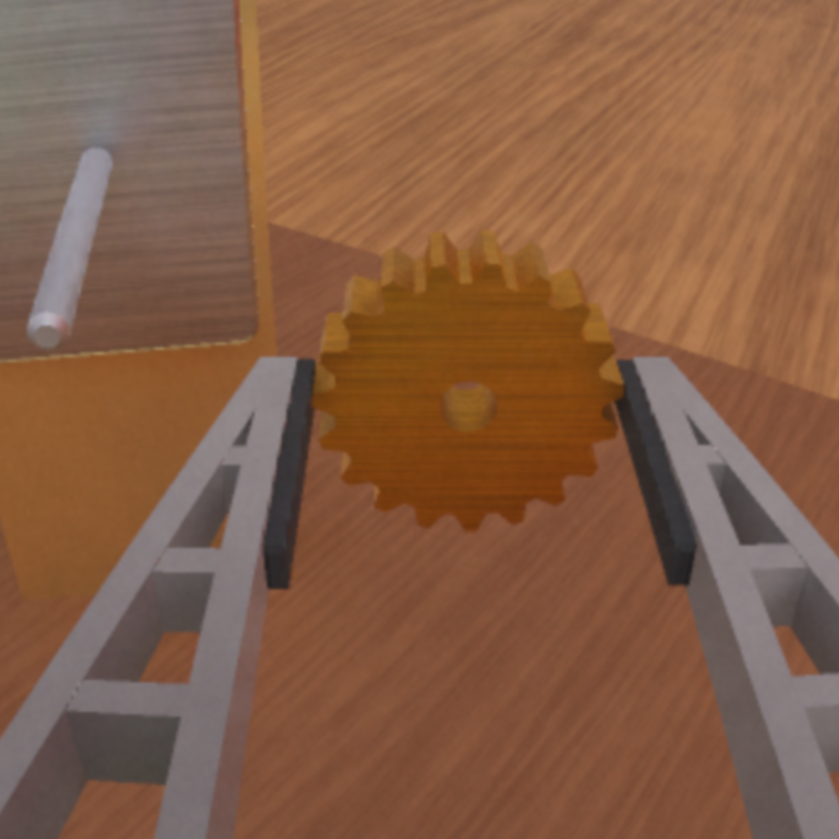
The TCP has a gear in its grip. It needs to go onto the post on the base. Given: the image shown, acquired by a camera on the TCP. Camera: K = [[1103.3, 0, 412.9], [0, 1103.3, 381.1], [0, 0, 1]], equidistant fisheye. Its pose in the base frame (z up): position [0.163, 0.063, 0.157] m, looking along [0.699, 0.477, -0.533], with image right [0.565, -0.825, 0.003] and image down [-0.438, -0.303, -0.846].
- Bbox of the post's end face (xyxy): [34, 324, 60, 347]
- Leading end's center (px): [465, 366]

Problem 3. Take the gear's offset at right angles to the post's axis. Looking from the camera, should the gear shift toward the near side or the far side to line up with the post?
Far side
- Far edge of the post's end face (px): [48, 347]

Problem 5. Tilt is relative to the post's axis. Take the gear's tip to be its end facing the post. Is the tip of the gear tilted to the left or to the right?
The tip is tilted to the right.

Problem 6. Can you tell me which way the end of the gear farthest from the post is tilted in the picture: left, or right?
Left

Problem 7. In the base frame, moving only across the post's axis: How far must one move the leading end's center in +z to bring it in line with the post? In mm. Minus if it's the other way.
-1.0

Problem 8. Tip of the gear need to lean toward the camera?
Yes

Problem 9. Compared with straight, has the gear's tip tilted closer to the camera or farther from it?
Farther from the camera.

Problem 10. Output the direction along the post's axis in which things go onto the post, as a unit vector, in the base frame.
[0.73, 0.68, 0.00]
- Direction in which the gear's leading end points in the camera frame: [0.00, -0.50, 0.87]

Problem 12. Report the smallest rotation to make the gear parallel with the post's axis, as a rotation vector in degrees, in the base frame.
[2, -2, 9]
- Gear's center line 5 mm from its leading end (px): [467, 390]
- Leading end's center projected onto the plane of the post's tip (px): [440, 298]
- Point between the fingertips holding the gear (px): [465, 376]
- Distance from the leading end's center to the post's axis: 45.0 mm
